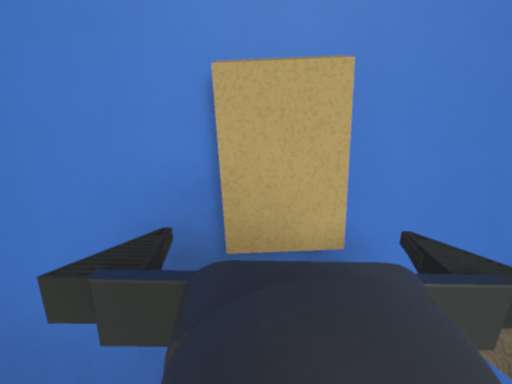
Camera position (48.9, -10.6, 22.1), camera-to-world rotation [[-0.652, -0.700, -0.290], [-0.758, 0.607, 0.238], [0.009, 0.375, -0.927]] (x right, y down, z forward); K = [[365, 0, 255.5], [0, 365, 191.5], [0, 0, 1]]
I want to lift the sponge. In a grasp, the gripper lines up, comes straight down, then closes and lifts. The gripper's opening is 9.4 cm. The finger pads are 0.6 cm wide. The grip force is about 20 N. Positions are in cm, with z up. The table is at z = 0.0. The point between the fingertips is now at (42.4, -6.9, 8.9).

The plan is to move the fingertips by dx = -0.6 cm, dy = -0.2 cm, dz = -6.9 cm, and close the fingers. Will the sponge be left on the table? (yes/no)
no

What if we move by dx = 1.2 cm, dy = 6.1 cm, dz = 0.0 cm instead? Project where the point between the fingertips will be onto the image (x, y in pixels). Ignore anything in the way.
(162, 297)

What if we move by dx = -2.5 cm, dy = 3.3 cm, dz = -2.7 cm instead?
(262, 279)
